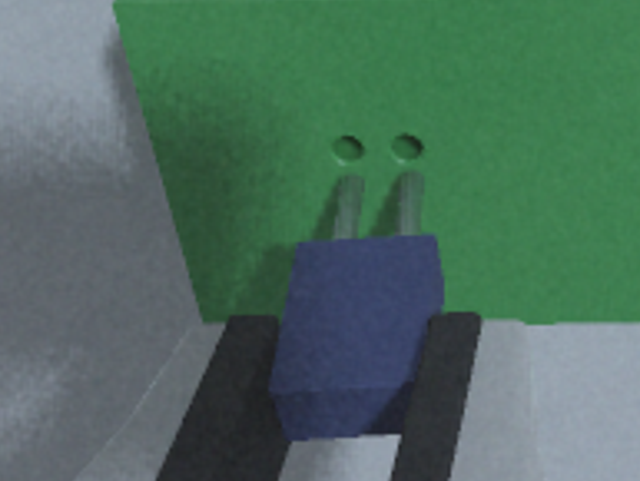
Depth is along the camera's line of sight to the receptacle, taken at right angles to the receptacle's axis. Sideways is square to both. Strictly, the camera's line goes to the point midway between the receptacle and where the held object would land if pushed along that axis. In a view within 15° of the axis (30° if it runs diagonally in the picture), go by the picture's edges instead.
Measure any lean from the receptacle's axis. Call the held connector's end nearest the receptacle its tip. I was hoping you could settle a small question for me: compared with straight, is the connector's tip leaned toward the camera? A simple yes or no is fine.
Yes

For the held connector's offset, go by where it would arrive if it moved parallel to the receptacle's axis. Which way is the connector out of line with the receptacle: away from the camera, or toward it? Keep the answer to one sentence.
It is out of line away from the camera.

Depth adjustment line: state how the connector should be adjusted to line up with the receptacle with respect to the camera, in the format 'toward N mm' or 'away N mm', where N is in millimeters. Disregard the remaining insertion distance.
toward 2.2 mm

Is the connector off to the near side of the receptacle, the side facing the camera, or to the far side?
far

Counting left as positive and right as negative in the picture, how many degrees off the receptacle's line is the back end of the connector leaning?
-5.8°

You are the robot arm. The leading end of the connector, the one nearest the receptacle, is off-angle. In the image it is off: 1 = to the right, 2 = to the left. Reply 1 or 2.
2

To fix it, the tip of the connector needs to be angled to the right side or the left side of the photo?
It needs to be angled to the right side.

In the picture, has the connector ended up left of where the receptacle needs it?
No

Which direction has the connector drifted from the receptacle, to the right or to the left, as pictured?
It has drifted to the right.

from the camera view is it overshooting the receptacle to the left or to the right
to the right
